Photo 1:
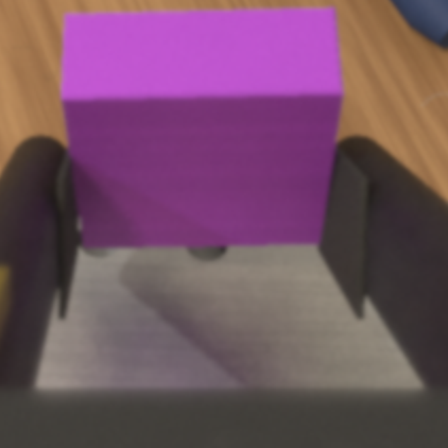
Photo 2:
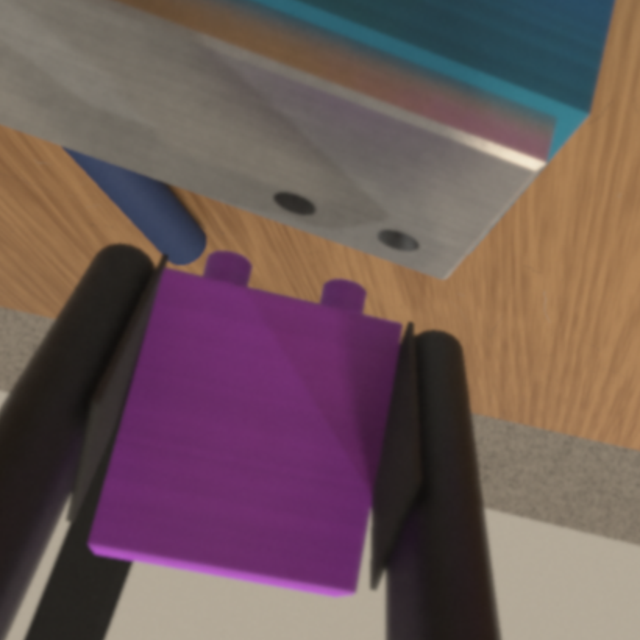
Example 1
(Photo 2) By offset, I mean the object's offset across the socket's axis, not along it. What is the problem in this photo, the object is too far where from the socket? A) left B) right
A
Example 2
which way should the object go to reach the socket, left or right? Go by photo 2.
right
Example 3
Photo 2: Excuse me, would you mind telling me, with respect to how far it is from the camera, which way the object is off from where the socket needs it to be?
Too near the camera
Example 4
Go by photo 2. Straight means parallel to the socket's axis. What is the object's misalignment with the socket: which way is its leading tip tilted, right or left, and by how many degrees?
Left, 5.8 degrees
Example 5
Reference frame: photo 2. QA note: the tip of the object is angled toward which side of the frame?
Left
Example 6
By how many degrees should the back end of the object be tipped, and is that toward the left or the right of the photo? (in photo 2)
5.8°, toward the left.
